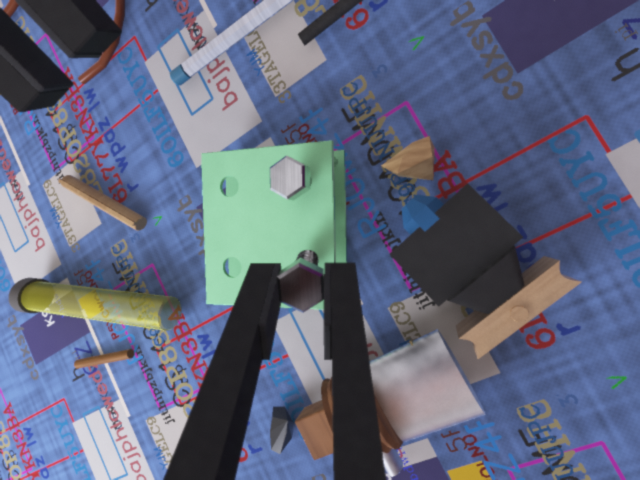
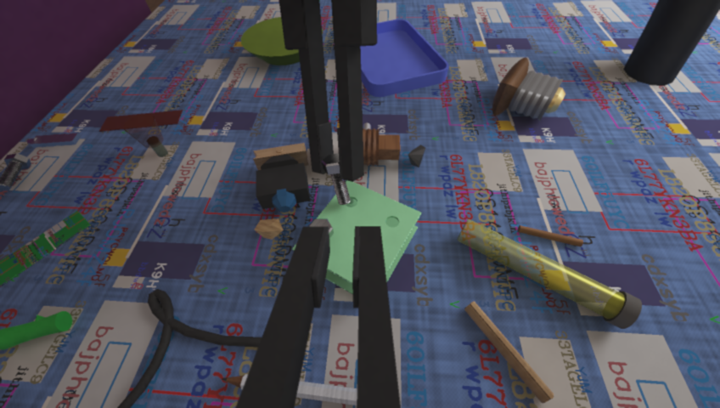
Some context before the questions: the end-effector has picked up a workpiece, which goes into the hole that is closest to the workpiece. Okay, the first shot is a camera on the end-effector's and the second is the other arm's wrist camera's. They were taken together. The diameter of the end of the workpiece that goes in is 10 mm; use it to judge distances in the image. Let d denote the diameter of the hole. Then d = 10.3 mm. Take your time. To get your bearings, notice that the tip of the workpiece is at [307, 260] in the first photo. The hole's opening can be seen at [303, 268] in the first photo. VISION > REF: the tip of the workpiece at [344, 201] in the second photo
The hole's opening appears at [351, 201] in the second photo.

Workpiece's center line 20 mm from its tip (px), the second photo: [338, 180]
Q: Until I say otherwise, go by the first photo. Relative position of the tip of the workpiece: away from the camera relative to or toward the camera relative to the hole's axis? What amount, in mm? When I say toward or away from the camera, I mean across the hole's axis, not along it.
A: Toward, 4.5 mm
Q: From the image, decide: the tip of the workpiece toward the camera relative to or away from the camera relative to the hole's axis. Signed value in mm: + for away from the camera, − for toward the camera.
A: -4.5
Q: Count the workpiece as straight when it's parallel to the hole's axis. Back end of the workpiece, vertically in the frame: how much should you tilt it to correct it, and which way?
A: 13°, up
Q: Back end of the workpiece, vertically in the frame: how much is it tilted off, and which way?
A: 13°, down
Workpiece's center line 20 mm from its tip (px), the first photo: [304, 273]
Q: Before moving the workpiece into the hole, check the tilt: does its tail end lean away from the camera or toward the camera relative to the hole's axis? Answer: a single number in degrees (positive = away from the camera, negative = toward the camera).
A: -12
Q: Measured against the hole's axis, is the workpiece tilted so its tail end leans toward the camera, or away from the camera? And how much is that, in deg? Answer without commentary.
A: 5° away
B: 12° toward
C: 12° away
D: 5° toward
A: B
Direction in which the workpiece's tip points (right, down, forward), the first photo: [0.02, -0.20, 0.98]
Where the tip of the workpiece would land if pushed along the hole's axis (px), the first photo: [309, 259]
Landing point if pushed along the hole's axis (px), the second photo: [344, 203]
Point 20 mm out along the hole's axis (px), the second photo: [349, 186]
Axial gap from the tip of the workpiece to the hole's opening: 3.1 mm
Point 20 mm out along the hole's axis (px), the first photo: [285, 274]
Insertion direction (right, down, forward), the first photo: [0.30, -0.04, 0.95]
